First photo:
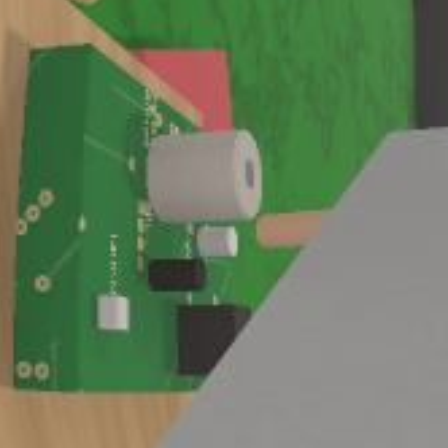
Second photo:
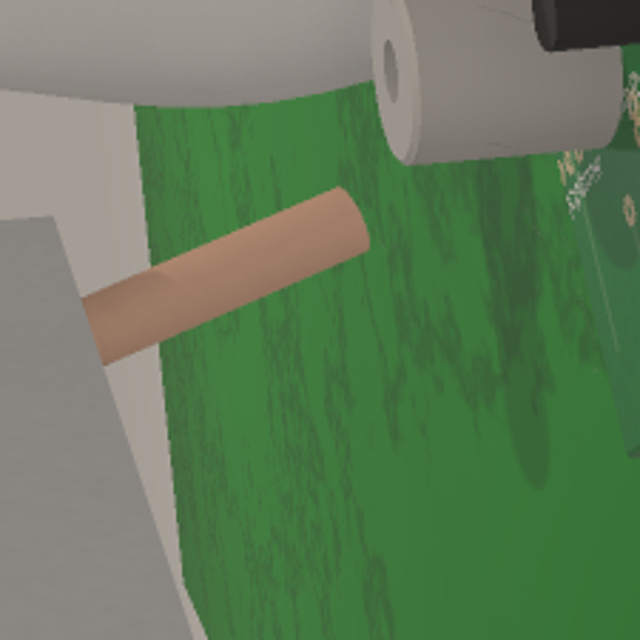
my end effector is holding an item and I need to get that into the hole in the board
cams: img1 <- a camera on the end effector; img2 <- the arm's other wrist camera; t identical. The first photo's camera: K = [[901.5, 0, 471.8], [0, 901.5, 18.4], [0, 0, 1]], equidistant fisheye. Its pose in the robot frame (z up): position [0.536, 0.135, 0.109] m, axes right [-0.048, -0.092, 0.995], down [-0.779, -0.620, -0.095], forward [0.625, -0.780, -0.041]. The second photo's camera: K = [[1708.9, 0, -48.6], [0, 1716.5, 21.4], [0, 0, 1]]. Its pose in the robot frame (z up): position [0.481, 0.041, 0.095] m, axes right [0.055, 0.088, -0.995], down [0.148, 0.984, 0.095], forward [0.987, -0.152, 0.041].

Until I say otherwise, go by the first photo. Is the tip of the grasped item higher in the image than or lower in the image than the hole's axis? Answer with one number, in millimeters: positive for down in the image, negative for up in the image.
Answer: 7.6

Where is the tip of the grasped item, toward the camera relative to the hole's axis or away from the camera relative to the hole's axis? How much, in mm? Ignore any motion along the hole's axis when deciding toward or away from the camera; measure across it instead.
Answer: 15.2 mm toward

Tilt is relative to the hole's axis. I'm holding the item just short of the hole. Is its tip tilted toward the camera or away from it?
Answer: Away from the camera.

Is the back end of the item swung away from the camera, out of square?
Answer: No
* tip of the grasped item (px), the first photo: x=265, y=231
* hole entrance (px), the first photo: x=249, y=174
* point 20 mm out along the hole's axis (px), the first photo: x=389, y=164
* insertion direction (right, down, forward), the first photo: [-0.99, 0.09, 0.04]
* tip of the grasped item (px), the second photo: x=351, y=219
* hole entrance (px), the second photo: x=390, y=71
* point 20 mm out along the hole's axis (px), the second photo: x=94, y=99
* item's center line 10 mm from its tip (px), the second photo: x=198, y=286
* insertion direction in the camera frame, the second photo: [0.99, -0.09, -0.04]
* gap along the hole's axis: 6.3 mm
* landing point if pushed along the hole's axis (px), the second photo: x=459, y=209
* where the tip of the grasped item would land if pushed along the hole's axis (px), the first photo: x=217, y=233

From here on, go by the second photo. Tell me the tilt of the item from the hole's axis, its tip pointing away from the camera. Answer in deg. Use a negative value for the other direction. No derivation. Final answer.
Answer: 8.7

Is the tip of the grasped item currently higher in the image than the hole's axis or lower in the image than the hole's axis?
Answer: lower

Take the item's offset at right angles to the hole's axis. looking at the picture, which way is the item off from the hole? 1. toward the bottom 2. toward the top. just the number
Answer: 1
